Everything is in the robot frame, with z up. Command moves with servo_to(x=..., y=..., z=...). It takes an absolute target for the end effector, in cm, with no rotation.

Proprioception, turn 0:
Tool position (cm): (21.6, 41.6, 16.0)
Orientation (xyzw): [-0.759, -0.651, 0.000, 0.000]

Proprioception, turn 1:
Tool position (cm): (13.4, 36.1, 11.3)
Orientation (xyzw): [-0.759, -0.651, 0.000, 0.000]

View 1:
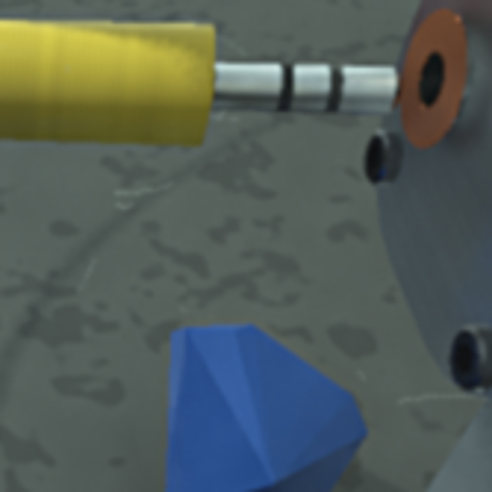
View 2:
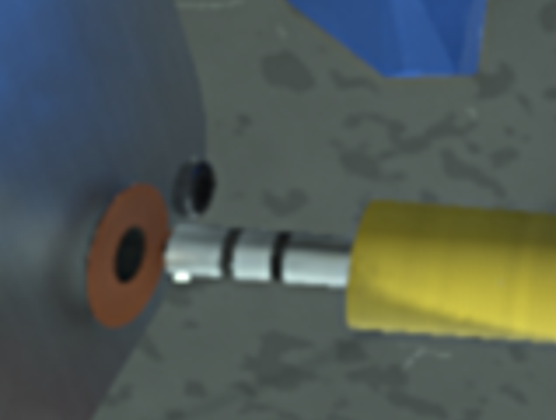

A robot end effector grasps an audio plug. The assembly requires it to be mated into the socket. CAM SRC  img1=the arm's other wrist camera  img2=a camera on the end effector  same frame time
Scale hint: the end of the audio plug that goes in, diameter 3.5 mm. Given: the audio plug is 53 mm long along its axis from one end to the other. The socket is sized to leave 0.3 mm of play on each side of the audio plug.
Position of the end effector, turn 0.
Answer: (21.6, 41.6, 16.0)
